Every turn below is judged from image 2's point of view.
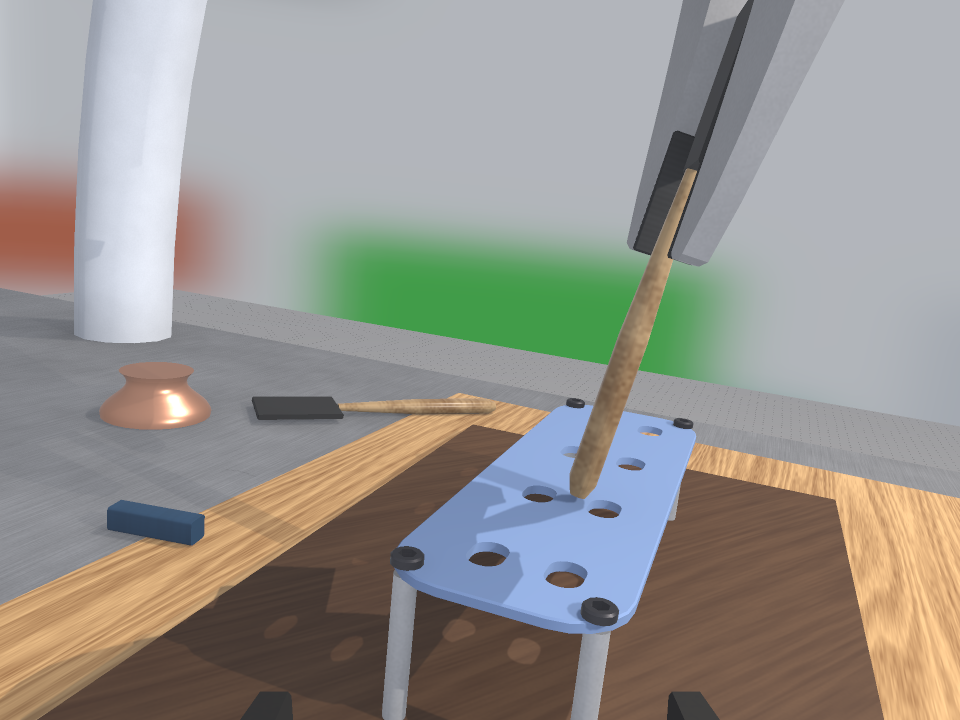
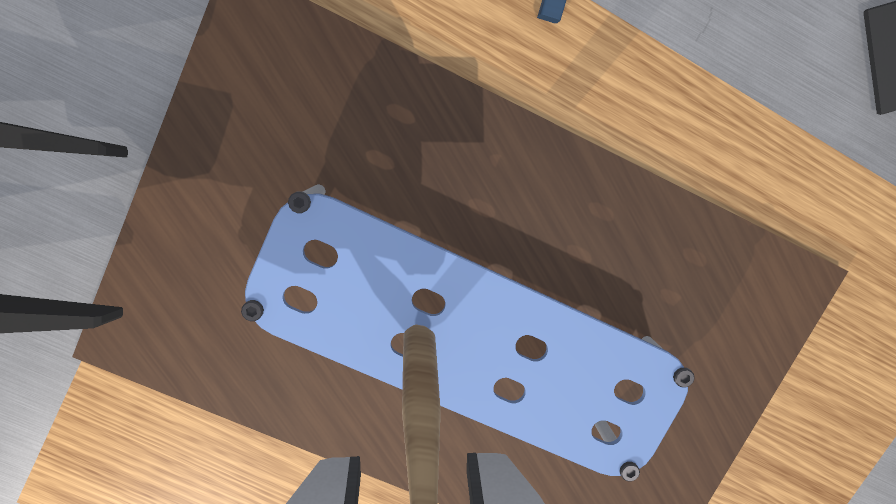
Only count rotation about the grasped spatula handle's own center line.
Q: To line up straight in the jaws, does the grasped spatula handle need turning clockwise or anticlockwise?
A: Anticlockwise
